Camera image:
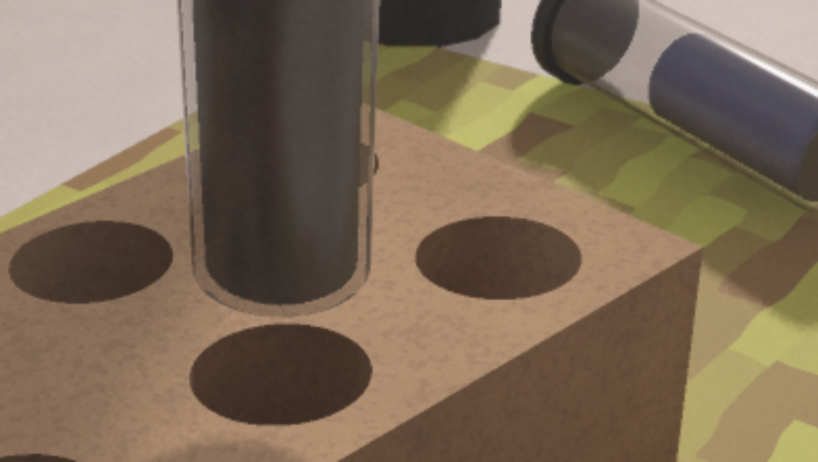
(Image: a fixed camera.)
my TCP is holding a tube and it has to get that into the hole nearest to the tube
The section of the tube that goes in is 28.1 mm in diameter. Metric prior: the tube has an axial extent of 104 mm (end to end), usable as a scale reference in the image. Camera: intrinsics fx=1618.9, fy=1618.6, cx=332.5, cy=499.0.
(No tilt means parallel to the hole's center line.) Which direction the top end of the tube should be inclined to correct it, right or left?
It should be inclined to the left.
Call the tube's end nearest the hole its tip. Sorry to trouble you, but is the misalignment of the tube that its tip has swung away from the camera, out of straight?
Yes
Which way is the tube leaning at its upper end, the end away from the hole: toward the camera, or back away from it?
Toward the camera
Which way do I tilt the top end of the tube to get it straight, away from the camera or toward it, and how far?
Away from the camera, 5 degrees
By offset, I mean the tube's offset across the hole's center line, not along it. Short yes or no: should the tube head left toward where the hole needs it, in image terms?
Yes
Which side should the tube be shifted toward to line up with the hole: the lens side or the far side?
the lens side
